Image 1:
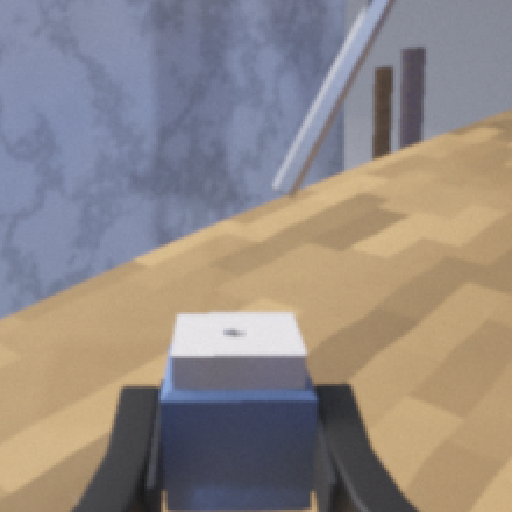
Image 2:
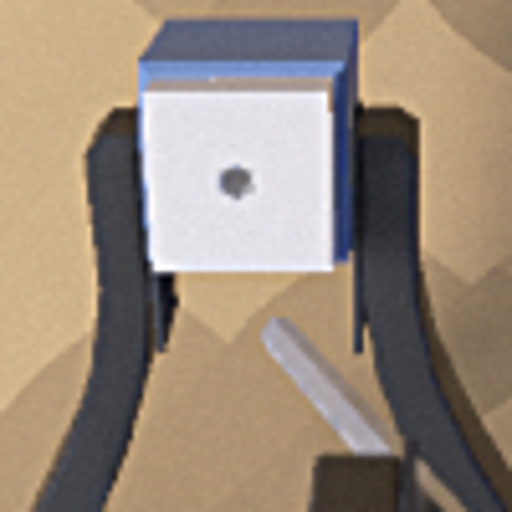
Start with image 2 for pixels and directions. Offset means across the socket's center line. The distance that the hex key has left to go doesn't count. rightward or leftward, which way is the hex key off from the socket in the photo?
rightward
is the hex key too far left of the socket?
no
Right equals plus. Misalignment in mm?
7.0 mm
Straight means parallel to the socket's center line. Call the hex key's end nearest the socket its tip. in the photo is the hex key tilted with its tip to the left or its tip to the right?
left
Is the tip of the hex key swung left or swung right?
It's swung left.
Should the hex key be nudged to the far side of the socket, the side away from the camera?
No
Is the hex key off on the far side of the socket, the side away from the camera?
Yes
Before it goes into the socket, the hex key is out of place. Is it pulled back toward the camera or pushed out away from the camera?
Pushed out
